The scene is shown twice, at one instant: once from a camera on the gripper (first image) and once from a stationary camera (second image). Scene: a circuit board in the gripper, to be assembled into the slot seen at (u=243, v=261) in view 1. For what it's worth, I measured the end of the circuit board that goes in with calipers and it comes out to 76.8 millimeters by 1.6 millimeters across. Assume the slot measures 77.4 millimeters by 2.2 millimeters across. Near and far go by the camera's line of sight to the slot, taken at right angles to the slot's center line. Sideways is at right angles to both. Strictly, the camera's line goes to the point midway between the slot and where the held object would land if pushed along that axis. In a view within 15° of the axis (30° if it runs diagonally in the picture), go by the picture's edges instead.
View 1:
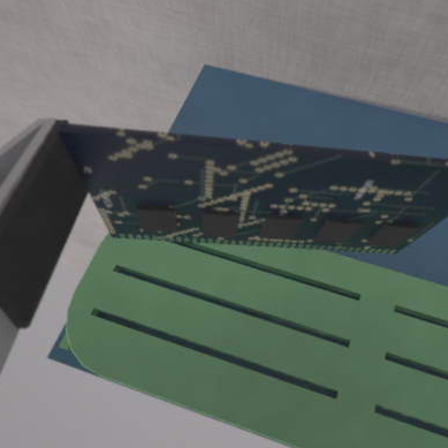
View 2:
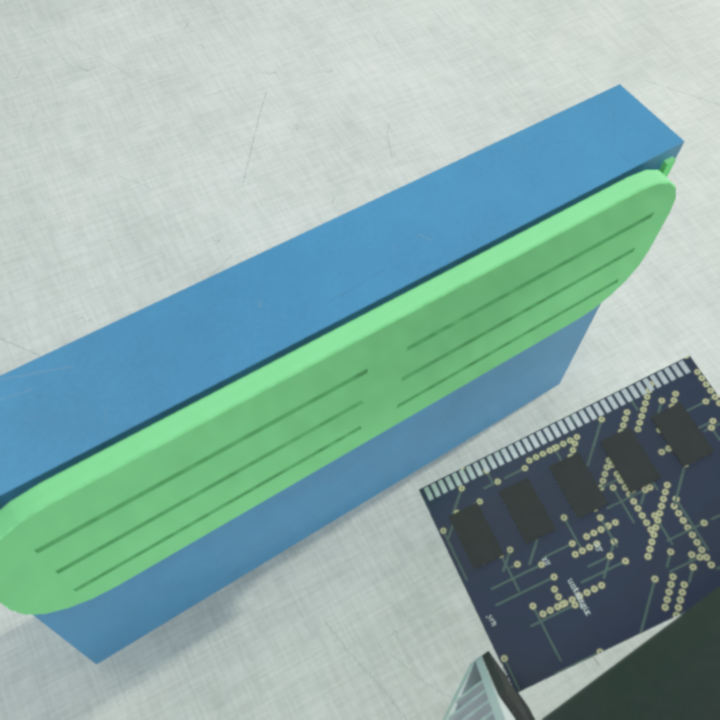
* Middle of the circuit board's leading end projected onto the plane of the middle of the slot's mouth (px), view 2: [491, 350]
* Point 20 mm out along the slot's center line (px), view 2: [560, 395]
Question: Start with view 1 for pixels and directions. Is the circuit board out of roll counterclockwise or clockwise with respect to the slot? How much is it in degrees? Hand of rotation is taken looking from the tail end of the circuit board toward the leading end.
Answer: 17 degrees counterclockwise
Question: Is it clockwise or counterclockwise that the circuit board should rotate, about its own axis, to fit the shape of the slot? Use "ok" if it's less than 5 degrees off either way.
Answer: Clockwise
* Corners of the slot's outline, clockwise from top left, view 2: [400, 402], [616, 279], [614, 284], [400, 406]
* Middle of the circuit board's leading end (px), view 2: [553, 423]
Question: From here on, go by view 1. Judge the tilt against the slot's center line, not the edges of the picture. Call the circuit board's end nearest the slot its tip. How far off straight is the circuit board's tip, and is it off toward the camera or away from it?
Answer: 5°, away from the camera
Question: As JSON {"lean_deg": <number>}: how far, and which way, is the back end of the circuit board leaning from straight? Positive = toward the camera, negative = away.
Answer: {"lean_deg": 5}
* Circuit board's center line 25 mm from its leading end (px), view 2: [603, 510]
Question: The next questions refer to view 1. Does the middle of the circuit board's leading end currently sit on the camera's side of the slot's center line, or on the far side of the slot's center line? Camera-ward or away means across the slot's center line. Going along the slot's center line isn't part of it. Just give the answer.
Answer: Camera's side
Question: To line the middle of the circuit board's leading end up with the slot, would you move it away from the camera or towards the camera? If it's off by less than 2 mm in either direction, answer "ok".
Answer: Away
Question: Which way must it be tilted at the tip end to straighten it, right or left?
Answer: right
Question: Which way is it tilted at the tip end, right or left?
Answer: left
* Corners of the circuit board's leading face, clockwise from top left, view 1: [120, 232], [389, 248], [390, 254], [118, 238]
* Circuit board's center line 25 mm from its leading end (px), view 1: [275, 209]
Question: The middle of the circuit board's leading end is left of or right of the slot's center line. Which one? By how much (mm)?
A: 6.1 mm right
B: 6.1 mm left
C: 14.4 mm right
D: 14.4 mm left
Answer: A
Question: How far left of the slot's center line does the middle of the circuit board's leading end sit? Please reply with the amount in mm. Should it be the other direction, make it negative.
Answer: -6.1
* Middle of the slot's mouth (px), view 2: [513, 340]
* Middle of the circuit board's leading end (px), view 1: [261, 243]
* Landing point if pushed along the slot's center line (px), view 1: [264, 272]
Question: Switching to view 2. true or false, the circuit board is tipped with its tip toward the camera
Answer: false
